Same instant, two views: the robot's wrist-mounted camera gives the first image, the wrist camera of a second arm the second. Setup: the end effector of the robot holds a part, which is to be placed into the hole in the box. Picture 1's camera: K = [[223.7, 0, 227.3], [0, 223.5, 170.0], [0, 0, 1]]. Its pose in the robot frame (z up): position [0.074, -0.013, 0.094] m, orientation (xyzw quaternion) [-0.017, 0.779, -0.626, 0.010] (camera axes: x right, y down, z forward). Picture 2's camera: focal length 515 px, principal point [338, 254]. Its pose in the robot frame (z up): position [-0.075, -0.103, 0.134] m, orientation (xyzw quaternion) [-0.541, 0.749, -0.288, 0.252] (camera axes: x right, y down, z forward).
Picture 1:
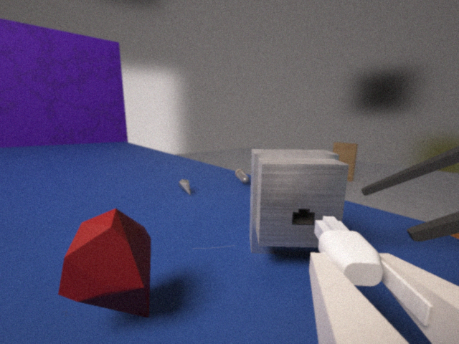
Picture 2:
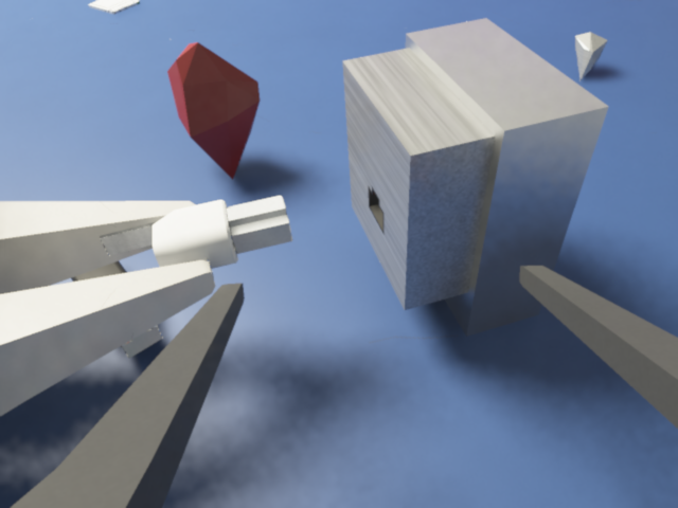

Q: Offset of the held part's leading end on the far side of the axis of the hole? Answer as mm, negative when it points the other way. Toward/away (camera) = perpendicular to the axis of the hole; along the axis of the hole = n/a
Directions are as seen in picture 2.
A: -8
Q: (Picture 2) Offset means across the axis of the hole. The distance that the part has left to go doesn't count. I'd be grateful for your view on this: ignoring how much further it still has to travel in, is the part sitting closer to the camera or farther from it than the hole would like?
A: closer
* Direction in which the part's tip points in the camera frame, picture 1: [0.08, -0.23, 0.97]
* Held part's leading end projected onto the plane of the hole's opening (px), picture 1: [309, 206]
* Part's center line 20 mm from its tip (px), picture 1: [344, 250]
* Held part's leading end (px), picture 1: [327, 226]
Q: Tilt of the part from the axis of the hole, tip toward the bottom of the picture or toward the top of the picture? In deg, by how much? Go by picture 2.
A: 1° down
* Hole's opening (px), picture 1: [303, 218]
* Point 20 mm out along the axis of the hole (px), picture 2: [309, 226]
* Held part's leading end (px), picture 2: [287, 217]
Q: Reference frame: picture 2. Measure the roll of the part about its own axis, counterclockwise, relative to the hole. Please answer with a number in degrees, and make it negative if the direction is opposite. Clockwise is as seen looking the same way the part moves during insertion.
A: 0
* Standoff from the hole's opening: 26 mm
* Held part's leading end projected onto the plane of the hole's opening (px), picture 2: [379, 195]
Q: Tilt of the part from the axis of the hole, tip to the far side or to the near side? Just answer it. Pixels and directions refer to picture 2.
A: Near side
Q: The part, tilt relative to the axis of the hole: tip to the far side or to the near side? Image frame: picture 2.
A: Near side
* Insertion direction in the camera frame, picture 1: [0.04, -0.21, 0.98]
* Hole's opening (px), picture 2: [376, 209]
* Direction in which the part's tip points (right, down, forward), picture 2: [0.97, -0.23, 0.12]
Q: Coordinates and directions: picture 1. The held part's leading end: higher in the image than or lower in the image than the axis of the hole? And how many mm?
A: 8 mm higher
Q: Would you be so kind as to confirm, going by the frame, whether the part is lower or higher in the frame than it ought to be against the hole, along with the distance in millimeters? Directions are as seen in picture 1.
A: Higher, 8 mm
